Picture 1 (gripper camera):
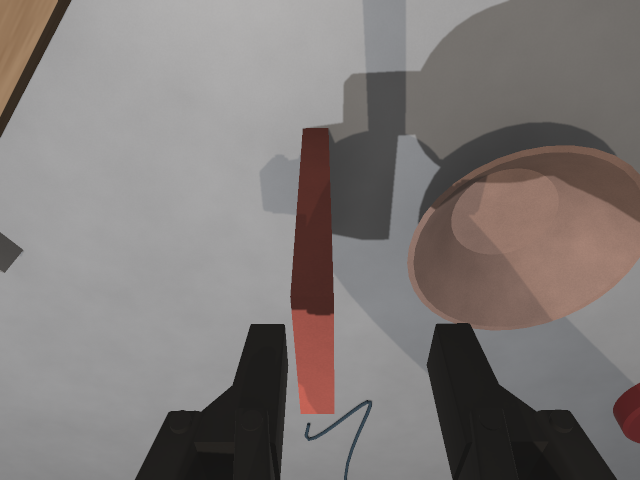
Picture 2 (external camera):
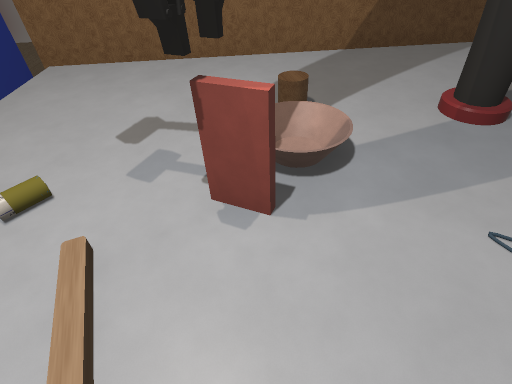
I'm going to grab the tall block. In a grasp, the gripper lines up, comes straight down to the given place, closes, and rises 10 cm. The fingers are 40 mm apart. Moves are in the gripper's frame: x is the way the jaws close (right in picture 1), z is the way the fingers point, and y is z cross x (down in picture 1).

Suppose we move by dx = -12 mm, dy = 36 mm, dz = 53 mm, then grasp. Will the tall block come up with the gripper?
Yes.
